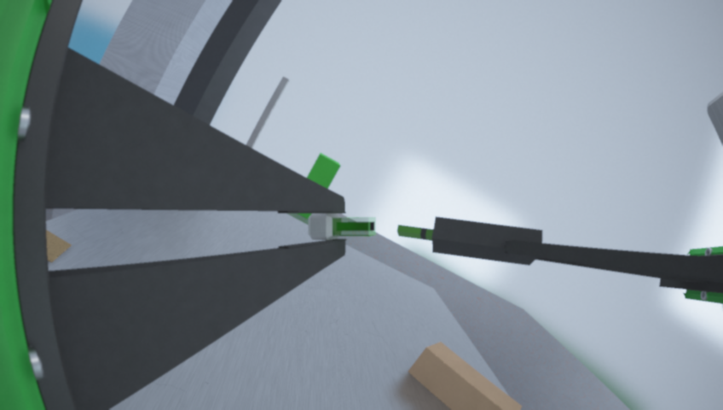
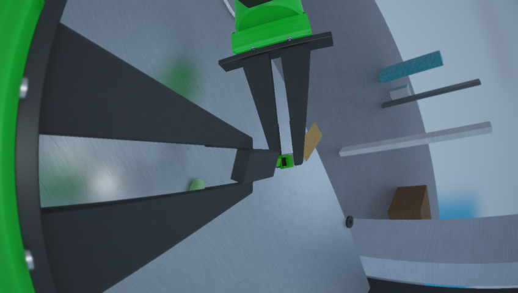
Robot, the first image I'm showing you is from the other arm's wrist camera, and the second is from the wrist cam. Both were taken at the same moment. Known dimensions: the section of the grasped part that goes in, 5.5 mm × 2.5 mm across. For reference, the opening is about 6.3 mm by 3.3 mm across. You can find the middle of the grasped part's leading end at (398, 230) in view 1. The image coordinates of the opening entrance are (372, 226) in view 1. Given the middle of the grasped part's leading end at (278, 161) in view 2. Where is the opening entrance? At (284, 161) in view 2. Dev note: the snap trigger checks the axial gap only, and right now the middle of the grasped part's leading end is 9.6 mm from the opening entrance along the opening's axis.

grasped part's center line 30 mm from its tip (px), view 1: (480, 241)
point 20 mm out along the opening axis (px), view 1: (426, 225)
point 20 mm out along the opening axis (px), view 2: (276, 162)
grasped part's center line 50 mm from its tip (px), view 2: (240, 166)
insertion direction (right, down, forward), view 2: [0.34, 0.04, 0.94]
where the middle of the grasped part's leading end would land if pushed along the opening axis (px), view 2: (281, 161)
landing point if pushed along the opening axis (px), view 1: (372, 230)
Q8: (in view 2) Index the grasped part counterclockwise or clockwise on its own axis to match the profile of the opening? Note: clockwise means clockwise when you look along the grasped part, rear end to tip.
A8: counterclockwise
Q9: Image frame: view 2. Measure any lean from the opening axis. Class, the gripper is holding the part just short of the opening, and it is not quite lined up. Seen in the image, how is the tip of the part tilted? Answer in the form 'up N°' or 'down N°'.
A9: up 2°
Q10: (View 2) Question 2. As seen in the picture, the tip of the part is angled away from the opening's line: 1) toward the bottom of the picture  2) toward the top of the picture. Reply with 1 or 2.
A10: 2
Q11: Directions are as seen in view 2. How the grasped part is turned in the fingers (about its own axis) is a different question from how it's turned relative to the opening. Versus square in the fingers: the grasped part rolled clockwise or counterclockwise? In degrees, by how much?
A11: Can't tell exactly from this view: somewhere between 33° clockwise and 2° clockwise. A closer look or another angle would help.
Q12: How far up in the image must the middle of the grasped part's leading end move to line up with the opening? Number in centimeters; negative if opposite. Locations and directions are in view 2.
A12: 0.01
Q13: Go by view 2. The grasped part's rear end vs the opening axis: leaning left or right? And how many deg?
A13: left, 8°
